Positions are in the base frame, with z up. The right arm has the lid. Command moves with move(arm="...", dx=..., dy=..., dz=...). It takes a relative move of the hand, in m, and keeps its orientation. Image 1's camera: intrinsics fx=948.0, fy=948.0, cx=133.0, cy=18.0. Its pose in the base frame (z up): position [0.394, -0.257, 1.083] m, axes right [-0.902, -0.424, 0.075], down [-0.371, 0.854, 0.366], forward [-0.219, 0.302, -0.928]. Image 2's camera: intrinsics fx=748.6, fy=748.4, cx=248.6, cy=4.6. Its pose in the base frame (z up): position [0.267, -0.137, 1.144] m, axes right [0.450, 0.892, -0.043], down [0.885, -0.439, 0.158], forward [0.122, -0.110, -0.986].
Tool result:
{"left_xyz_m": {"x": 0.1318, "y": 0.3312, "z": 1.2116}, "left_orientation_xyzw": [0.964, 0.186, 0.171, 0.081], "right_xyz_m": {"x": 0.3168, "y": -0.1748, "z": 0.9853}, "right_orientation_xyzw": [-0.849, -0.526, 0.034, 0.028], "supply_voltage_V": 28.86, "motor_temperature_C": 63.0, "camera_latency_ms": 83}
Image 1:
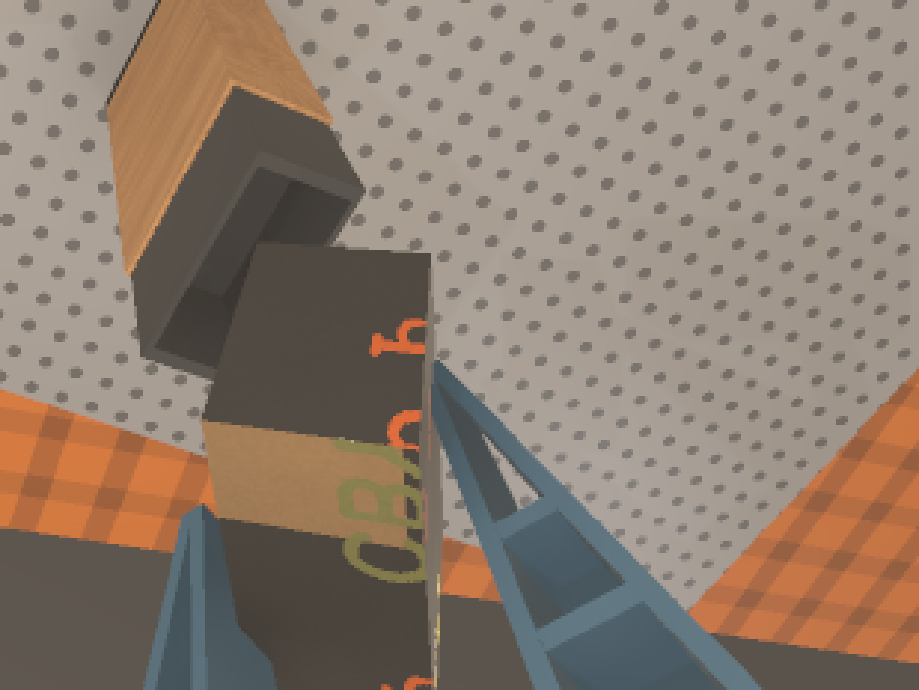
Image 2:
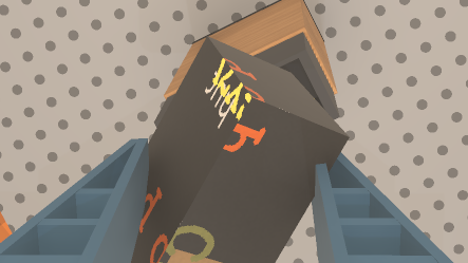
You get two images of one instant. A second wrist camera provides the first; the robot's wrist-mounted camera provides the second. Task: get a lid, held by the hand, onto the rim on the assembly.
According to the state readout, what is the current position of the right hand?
{"x": 0.3168, "y": -0.1748, "z": 0.9853}

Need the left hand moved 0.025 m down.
move(arm="left", dx=0.0000, dy=0.0000, dz=-0.0250)

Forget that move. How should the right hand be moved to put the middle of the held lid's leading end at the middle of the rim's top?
move(arm="right", dx=0.0075, dy=0.0070, dz=-0.0301)
